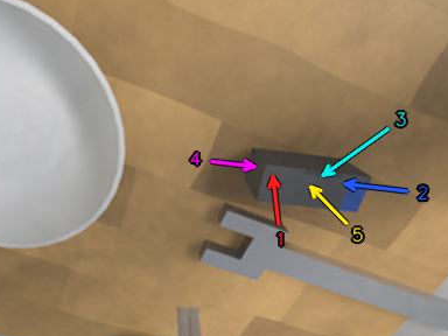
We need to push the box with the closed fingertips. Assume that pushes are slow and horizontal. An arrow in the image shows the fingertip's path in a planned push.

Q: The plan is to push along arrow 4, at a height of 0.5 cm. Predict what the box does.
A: It slides along with almost no turn.
